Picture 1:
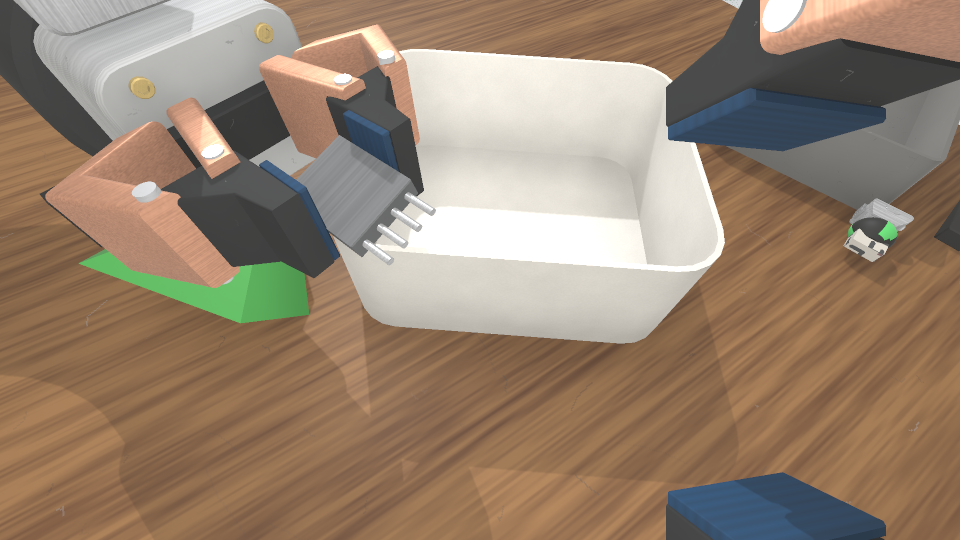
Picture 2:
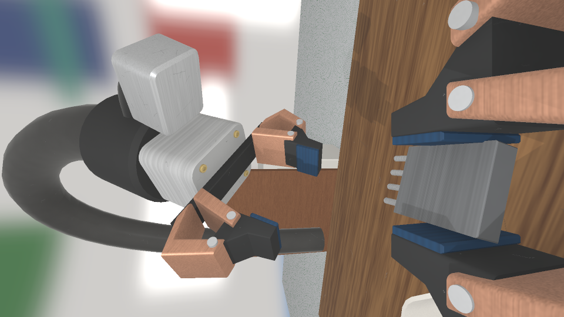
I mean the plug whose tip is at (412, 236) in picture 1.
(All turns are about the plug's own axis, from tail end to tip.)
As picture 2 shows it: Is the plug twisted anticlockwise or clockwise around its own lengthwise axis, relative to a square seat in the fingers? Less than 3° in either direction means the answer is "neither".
Clockwise
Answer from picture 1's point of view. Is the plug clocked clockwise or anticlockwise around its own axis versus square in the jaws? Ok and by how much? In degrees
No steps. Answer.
Anticlockwise, 16°
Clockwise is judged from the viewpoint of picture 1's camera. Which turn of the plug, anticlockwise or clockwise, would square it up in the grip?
Clockwise
